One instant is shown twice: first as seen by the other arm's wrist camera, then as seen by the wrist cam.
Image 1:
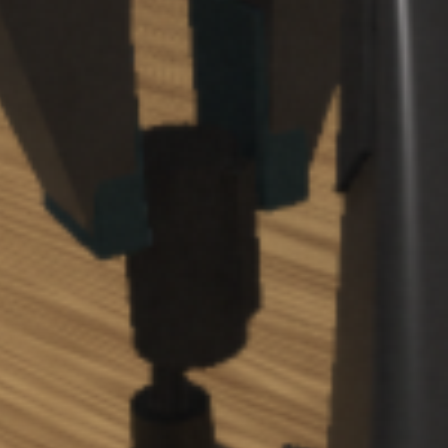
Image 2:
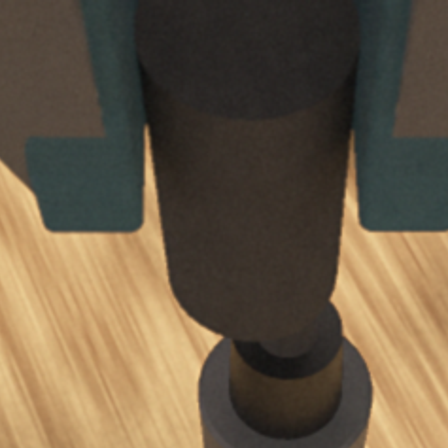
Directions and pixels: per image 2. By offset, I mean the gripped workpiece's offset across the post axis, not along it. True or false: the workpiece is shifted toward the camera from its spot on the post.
False
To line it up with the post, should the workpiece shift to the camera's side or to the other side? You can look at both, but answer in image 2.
the camera's side
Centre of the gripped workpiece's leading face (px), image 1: (190, 340)
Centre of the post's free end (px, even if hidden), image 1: (166, 351)
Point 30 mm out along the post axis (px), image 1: (150, 166)
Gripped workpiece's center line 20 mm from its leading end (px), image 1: (181, 219)
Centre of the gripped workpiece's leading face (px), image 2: (252, 268)
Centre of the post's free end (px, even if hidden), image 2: (288, 284)
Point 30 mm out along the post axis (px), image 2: (295, 64)
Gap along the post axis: 1.2 mm
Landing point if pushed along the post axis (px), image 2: (253, 275)
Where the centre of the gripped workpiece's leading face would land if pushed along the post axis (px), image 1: (191, 348)
